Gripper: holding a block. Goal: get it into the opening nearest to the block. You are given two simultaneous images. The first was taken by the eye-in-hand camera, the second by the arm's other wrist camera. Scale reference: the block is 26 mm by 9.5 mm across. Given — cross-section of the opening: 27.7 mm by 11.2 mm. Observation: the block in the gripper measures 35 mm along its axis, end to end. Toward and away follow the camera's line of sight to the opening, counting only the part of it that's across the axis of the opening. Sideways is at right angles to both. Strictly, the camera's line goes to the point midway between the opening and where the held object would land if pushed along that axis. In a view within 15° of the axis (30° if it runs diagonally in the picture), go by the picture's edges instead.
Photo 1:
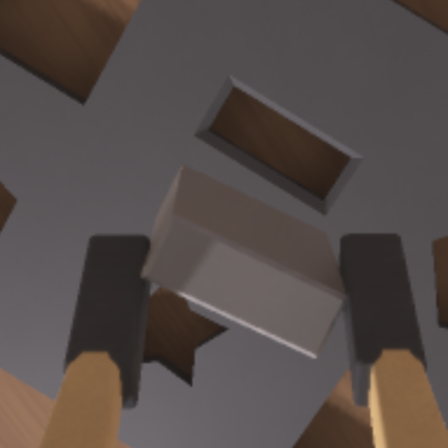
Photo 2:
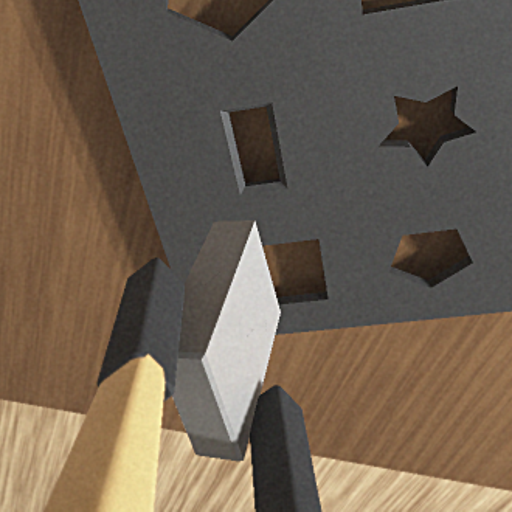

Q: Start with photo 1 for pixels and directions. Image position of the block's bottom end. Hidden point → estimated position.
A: (241, 223)
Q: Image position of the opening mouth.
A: (277, 146)
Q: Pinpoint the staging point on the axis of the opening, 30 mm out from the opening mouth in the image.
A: (250, 200)
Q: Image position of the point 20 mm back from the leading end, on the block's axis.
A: (243, 256)
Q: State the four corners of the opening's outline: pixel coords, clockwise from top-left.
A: (232, 87), (350, 160), (322, 204), (205, 132)
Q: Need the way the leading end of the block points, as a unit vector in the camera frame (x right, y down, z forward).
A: [-0.04, -0.15, 0.99]
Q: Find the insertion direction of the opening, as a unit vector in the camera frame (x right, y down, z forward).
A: [0.17, -0.29, 0.94]
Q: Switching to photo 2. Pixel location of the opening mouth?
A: (255, 151)
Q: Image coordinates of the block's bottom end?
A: (248, 265)
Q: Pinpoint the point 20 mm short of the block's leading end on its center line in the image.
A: (224, 337)
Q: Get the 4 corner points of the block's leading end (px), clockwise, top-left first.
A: (218, 222), (253, 221), (277, 307), (244, 306)
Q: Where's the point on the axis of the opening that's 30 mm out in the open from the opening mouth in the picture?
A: (257, 220)
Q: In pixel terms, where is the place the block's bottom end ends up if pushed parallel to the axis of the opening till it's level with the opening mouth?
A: (247, 151)
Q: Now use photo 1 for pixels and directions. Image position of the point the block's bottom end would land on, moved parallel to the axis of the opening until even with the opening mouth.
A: (284, 137)
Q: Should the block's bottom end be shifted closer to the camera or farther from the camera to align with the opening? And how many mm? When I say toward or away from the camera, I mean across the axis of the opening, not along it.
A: 2.4 mm farther
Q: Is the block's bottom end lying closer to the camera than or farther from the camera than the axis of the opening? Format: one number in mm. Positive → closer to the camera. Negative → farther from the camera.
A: +2.4
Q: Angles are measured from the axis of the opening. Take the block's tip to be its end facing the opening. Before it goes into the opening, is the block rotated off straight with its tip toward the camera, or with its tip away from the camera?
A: It's rotated with its tip away from the camera.
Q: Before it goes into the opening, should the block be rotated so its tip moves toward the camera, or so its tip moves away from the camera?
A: It should be rotated so its tip moves toward the camera.
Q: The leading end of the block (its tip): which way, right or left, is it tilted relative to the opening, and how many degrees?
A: Left, 7°
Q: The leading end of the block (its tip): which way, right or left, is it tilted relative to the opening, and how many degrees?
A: Left, 7°
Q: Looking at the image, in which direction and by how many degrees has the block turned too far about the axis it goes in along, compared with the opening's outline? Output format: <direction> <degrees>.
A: counterclockwise 4
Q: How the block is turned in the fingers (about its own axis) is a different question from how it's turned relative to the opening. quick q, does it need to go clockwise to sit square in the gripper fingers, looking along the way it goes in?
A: no
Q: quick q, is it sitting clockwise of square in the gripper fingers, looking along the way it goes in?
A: yes
